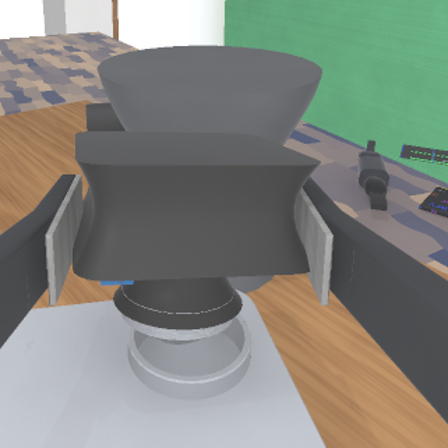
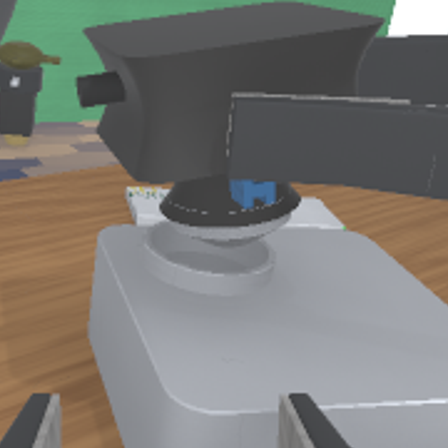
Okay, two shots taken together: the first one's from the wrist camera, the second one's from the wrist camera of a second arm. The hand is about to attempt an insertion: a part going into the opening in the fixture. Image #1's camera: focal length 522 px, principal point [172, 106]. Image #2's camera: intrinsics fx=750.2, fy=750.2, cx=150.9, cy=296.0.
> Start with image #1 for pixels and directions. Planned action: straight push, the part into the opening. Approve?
Not yet. Swing the part's upper end 13 degrees toward the viewer, pivoting on its tip. Move the part 4 mm to the right and 5 mm away from the viewer. Then push it straight in.
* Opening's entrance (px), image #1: [189, 333]
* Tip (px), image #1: [176, 331]
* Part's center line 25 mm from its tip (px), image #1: [179, 244]
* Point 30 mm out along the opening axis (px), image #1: [190, 242]
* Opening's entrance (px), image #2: [209, 244]
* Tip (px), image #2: [231, 236]
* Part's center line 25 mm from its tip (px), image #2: [226, 142]
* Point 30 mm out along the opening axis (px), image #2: [229, 134]
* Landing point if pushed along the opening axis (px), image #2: [228, 251]
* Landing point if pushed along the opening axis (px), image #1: [176, 344]
